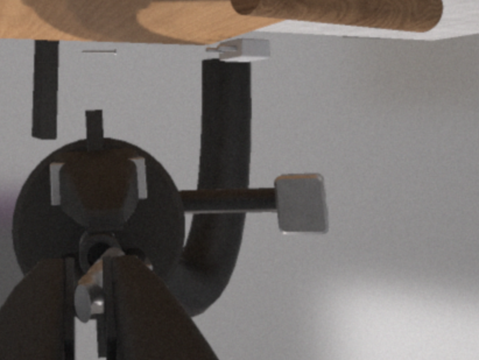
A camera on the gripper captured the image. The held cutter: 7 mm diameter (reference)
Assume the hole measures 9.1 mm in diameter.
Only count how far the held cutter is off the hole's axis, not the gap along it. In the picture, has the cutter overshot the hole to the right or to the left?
It has overshot to the right.
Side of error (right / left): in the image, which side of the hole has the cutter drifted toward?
Right
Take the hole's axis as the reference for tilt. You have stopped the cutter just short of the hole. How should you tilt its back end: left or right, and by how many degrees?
Right, 8°
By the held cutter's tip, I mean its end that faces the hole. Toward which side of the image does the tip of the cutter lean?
Right
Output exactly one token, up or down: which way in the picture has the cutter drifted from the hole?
up
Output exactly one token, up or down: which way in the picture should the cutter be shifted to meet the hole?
down
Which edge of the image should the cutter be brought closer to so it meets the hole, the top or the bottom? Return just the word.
bottom
